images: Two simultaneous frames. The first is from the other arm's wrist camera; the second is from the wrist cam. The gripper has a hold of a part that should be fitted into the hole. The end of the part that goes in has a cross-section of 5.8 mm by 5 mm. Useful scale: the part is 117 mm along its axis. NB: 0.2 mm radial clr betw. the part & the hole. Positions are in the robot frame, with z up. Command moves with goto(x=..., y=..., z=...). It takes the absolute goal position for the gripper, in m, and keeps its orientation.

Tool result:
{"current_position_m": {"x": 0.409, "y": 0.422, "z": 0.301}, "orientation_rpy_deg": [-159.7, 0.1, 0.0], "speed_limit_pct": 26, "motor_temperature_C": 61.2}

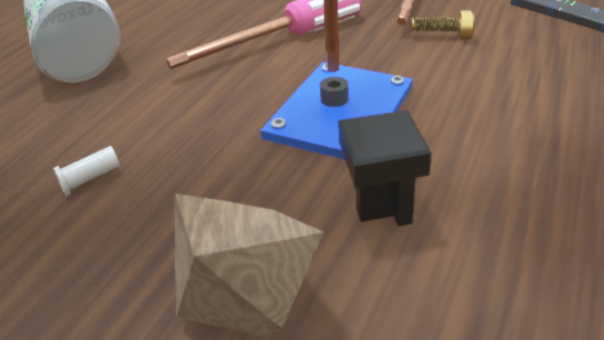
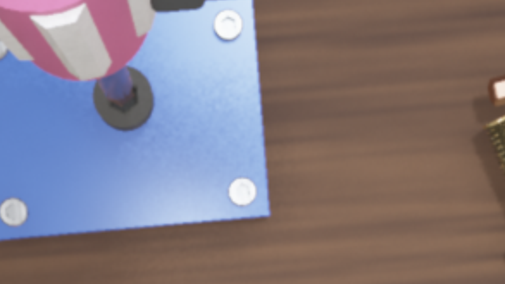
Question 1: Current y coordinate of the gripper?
0.422
